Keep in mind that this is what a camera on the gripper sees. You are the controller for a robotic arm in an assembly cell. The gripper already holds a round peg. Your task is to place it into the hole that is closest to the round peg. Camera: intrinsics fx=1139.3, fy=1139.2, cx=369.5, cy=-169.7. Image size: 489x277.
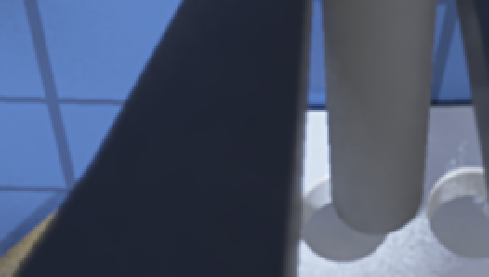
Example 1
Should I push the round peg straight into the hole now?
No. Move the round peg 3.9 mm left and 1.0 mm towards the camera. Then slide it straight in.
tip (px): (376, 190)
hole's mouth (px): (344, 216)
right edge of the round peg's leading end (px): (423, 187)
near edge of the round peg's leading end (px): (380, 235)
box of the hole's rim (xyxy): [296, 171, 392, 262]
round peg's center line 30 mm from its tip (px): (378, 41)
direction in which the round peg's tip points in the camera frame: [0.00, 0.70, 0.71]
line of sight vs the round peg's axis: 27°
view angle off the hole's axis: 26°
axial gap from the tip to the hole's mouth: 3.6 mm
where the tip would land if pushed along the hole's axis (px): (377, 205)
